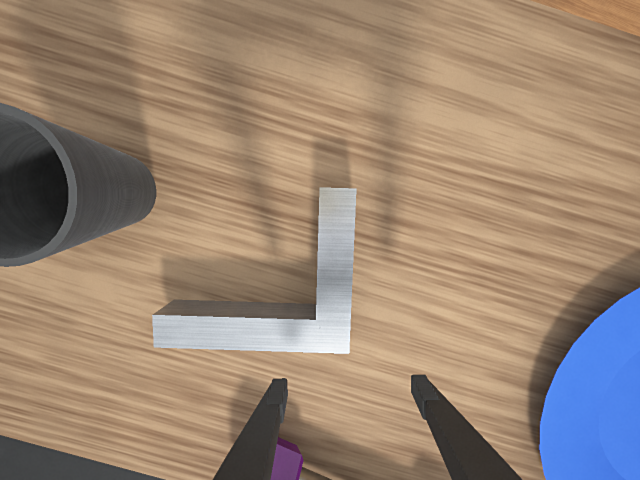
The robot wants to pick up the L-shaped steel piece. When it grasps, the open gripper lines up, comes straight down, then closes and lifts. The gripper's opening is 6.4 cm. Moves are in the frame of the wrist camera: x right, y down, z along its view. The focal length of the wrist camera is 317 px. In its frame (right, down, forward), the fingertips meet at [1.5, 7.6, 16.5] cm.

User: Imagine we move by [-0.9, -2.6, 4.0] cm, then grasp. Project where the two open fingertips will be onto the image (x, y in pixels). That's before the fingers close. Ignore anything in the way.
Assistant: [280, 318] and [378, 315]

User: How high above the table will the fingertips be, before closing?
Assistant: 1.5 cm

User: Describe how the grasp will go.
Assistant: A finger hits the L-shaped steel piece on the way in.
